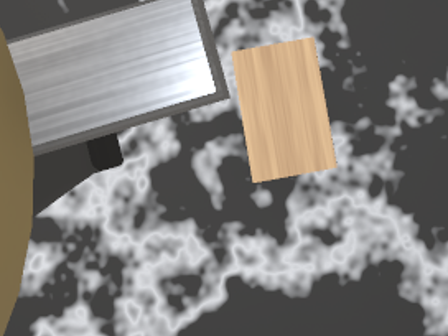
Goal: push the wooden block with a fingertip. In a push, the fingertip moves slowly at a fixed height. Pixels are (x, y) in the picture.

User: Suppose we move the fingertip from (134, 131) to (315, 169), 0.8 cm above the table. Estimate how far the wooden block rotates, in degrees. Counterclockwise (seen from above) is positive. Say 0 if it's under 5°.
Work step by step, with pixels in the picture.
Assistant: In the picture, it goes mostly right.
The center of mass is at (285, 109).
The push's line passes below the center of mass.
Pushing right, below the center of mass, turns it counterclockwise.
Answer: 50
